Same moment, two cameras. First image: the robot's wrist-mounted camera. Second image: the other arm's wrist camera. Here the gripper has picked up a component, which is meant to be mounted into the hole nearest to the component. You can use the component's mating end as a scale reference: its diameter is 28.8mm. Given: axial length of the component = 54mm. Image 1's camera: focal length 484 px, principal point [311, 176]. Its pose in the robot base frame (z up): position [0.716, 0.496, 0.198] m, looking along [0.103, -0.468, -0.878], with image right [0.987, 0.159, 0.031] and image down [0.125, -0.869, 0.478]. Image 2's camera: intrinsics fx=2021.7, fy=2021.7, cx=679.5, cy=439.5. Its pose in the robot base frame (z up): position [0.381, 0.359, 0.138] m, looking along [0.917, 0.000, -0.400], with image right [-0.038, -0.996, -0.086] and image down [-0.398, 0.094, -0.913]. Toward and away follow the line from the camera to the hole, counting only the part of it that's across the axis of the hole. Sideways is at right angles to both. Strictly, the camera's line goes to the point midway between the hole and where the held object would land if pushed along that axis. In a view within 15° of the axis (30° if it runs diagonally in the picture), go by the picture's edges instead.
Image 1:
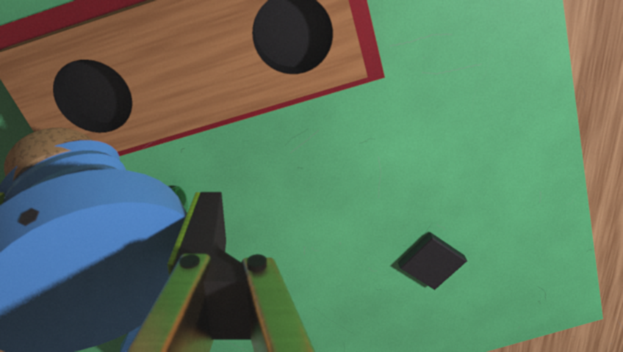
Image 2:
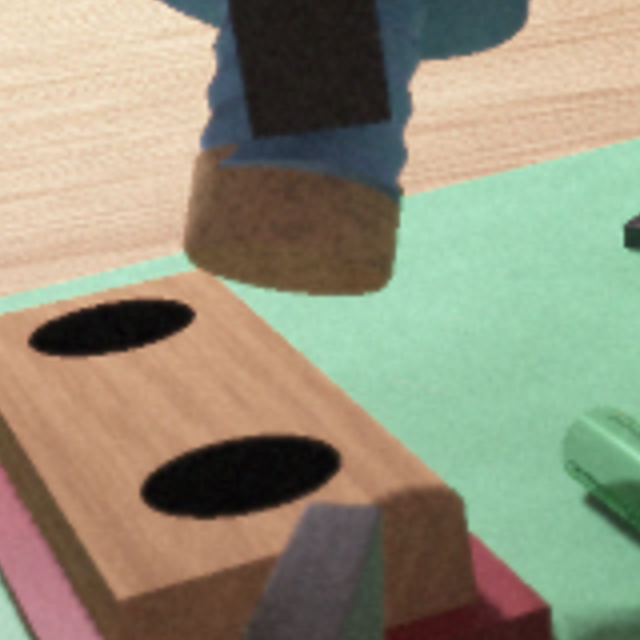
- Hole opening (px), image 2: [241, 474]

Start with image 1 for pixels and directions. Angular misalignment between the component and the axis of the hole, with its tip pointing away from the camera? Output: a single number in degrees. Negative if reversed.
14

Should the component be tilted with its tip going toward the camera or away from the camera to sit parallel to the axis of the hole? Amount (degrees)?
14 degrees toward
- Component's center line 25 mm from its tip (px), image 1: [72, 211]
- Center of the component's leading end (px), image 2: [287, 271]

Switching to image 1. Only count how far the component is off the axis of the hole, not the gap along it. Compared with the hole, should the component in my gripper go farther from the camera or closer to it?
It should go closer to the camera.

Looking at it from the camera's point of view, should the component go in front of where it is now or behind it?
front
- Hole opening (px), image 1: [93, 97]
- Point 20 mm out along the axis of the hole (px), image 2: [217, 346]
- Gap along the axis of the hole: 30.8 mm

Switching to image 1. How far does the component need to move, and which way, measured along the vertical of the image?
6.1 mm toward the top

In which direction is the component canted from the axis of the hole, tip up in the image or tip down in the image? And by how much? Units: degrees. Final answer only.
32 degrees up

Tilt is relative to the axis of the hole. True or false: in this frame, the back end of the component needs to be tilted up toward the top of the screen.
True
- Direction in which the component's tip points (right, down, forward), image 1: [-0.53, -0.62, 0.58]
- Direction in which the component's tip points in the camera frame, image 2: [-0.09, 0.98, -0.17]
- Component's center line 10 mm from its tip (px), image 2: [296, 201]
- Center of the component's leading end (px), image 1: [53, 161]
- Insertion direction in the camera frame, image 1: [-0.03, -0.48, 0.88]
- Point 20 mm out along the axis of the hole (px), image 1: [71, 117]
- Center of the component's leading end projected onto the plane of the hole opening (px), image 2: [322, 473]
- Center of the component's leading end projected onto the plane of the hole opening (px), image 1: [88, 125]

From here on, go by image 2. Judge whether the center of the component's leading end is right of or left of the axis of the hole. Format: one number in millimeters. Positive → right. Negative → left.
11.3

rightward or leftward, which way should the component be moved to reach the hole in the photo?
leftward
